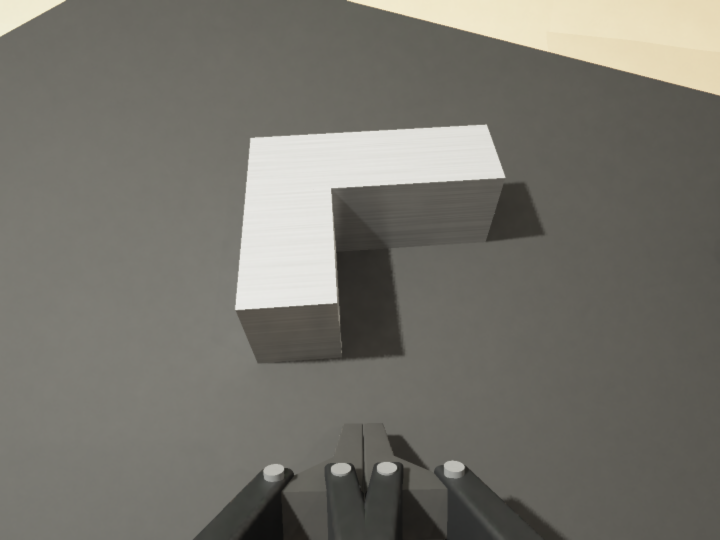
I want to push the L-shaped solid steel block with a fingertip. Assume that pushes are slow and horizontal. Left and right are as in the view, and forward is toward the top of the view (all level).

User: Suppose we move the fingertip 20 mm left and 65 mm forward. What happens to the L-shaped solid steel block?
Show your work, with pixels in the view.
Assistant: The push goes from (363, 443) to (307, 259).
In the view, it goes mostly up.
The center of mass is at (348, 218). Projected to the push's height, it's at (349, 238).
The push's line passes left of the center of mass.
Pushing up, left of the center of mass, turns it clockwise.
Answer: It slides, and turns clockwise by about 20° (seen from above).

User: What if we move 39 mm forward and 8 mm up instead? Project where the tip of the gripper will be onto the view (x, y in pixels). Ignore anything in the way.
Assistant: (362, 310)

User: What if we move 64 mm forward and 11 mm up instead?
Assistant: (362, 242)

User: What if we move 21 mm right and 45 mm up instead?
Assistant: (464, 378)

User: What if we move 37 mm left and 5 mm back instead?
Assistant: (228, 462)

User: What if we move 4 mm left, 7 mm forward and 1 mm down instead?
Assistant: (348, 421)
